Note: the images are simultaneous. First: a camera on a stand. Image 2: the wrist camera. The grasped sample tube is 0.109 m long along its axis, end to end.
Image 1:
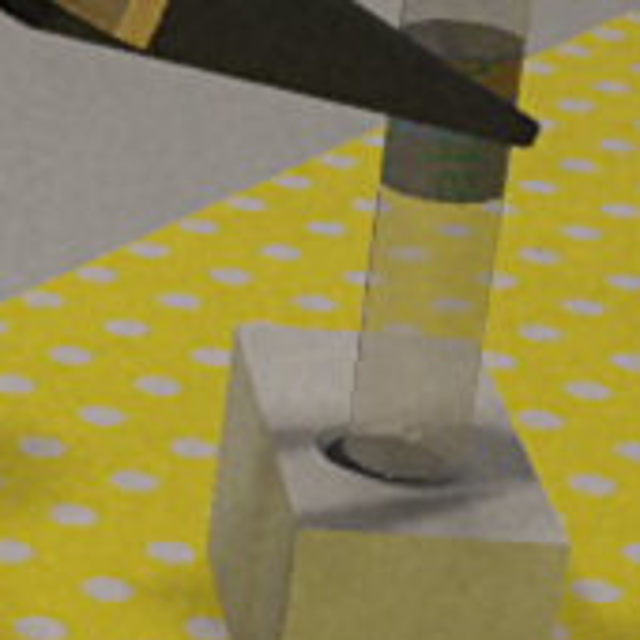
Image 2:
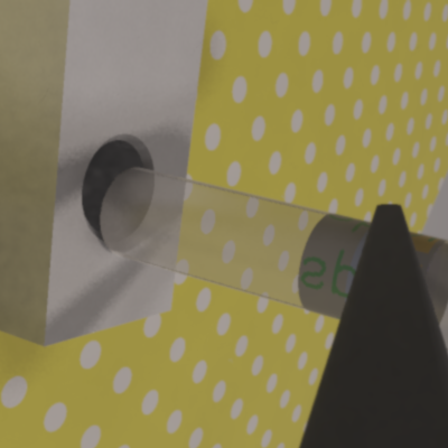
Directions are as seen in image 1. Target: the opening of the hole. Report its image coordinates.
[386, 451]
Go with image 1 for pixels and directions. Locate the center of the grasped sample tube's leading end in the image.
[404, 458]
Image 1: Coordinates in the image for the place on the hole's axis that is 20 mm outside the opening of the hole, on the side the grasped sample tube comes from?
[401, 352]
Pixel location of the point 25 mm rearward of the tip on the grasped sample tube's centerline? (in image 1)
[421, 332]
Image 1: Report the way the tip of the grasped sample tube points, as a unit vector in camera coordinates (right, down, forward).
[-0.04, 0.92, 0.40]
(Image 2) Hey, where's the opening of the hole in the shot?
[120, 188]
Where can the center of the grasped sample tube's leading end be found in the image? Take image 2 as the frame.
[128, 211]
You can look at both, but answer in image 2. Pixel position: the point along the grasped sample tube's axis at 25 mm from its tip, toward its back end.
[213, 234]
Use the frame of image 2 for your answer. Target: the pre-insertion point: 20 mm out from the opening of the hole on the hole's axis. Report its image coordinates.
[189, 207]
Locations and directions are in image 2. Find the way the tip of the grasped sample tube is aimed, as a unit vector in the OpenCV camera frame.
[-0.90, -0.26, 0.35]
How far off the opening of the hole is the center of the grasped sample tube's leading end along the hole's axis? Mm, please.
1 mm
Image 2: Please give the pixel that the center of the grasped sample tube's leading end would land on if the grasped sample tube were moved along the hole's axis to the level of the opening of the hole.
[124, 210]
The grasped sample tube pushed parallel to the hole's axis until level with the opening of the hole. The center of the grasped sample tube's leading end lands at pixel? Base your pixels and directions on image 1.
[403, 464]
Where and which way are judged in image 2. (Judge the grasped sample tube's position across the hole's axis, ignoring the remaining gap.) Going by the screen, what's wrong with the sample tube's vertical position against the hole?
It's low
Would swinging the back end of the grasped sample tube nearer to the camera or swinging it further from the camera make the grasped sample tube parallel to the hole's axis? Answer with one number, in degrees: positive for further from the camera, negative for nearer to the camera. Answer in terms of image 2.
1
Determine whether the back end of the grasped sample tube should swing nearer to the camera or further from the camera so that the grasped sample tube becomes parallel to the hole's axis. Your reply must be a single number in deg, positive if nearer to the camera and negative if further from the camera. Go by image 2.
-1
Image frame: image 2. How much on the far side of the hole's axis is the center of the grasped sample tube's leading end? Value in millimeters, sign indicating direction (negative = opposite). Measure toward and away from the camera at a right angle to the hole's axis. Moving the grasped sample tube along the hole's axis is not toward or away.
3
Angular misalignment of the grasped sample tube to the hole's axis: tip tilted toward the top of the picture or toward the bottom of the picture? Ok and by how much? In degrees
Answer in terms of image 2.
1° down
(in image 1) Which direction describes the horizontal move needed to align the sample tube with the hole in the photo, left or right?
Left
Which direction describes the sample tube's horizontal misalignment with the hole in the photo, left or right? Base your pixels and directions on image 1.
Right
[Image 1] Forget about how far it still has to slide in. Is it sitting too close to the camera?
Yes
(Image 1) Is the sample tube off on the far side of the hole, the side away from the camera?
No
